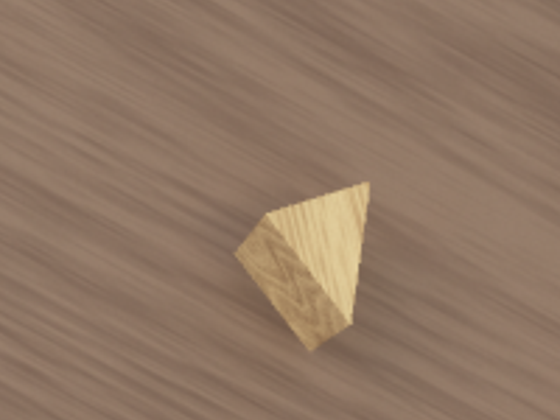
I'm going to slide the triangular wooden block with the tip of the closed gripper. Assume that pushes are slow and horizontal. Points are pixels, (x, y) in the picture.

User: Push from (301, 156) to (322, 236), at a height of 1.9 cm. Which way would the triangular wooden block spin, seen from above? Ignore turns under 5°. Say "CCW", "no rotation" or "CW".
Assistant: CW
